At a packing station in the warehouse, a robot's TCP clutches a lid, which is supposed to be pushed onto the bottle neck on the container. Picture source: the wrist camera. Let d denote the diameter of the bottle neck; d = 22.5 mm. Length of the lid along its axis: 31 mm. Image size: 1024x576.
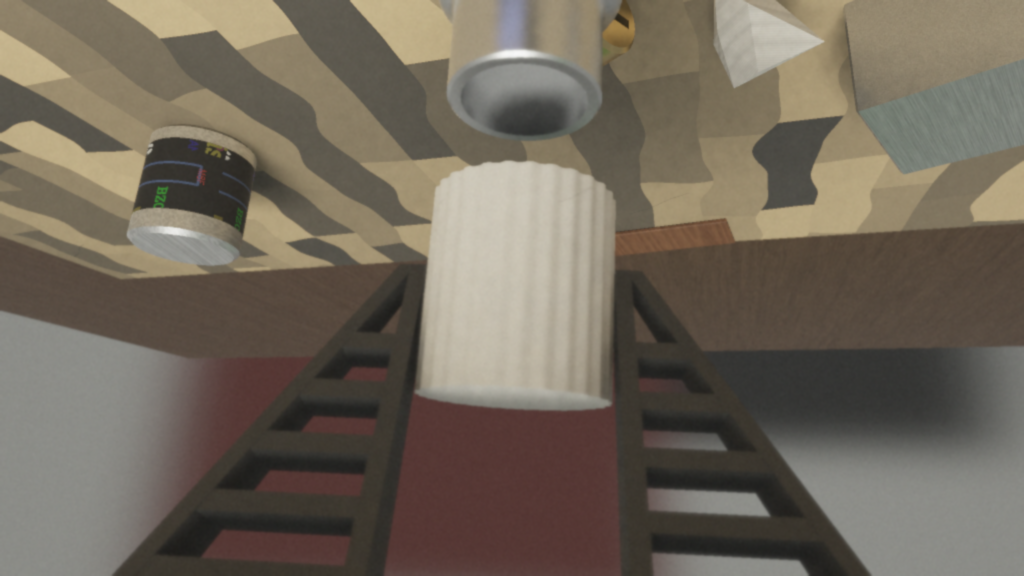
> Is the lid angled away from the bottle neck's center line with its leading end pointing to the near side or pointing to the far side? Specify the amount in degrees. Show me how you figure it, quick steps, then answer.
If it were straight, the lid would be seen about 66° from end-on
It's seen about 66° from end-on
Its tail end leans 66 - 66 = 0°
Answer: 0 degrees
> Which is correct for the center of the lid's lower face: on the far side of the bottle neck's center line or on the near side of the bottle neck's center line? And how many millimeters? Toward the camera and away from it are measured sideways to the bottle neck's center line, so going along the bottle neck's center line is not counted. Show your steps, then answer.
Leading end at (524, 202), bottle neck at (524, 103)
Gap along the axis ≈ 10.4 mm
Pushed straight on, it lands at (527, 144)
Its miss has a component of 40.9 px to the far side
Scale that way ≈ 3.46 px/mm
Offset = 40.9 / 3.46 = 11.8 mm
Answer: Far side, 11.8 mm
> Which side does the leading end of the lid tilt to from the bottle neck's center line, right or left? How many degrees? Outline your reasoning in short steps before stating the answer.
Leading end at (524, 202)
30 mm back along its center line: (513, 394)
If it were straight, that would be at (516, 394)
The difference has a component of 2.8 px left
At about 6.94 px/mm, that's 2.8 / 6.94 = 0.4 mm
Its tail end leans asin(0.4 / 30) = 1° that way, so its leading end points right
Answer: Right, 1 degree
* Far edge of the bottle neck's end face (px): (522, 140)
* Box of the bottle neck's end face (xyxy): [449, 56, 598, 140]
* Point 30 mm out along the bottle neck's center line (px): (514, 302)
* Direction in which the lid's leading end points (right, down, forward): [0.06, -0.96, 0.29]
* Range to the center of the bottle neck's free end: 9.7 cm
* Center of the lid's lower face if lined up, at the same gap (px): (520, 167)
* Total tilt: 1 degree
